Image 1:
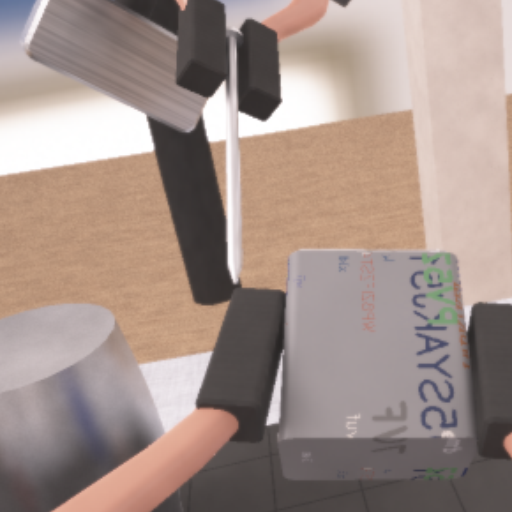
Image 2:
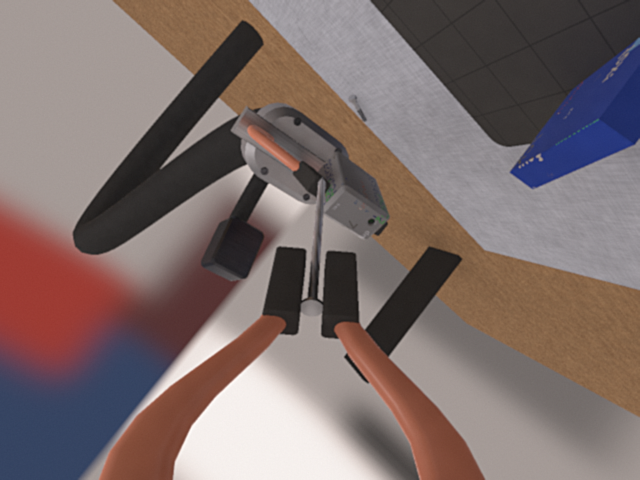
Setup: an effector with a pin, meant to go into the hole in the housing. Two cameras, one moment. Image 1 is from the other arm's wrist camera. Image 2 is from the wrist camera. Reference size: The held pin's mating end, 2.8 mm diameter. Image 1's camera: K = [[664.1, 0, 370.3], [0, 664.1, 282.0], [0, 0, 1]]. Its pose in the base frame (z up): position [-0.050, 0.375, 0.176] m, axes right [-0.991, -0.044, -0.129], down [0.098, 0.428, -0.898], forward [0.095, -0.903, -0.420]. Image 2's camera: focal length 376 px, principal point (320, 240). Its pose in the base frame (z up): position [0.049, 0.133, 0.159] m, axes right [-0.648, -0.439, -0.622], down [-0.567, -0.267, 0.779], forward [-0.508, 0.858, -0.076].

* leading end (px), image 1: (235, 284)
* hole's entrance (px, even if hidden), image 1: (414, 279)
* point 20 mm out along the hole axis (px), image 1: (407, 195)
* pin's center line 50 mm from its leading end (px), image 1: (231, 92)
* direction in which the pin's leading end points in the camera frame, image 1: [0.12, 0.85, -0.52]
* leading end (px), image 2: (322, 178)
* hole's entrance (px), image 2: (371, 222)
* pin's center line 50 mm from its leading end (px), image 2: (315, 260)
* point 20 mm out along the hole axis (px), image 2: (380, 251)
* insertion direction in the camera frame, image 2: [-0.07, -0.62, 0.78]
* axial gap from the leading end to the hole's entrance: 2 mm
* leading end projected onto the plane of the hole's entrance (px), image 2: (322, 175)
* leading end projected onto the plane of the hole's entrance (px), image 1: (234, 293)

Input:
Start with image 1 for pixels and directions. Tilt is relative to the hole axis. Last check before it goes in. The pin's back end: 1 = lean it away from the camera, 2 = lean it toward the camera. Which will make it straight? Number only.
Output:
1

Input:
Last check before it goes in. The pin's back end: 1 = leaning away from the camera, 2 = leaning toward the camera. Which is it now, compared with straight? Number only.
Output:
2

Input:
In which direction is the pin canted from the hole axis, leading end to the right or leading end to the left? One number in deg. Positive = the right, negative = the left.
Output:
+6

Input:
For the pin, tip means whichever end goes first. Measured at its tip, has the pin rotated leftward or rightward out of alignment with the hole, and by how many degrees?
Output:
Rightward, 6°

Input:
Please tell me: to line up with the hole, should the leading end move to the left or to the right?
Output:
right

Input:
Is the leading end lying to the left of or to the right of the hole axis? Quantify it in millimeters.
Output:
left, 32 mm

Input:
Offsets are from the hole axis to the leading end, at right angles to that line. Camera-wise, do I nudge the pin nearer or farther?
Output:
nearer

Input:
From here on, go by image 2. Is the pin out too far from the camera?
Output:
No

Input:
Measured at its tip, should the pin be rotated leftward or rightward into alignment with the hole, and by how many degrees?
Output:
Leftward, 6°

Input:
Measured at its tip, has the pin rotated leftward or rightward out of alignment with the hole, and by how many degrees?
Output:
Rightward, 6°
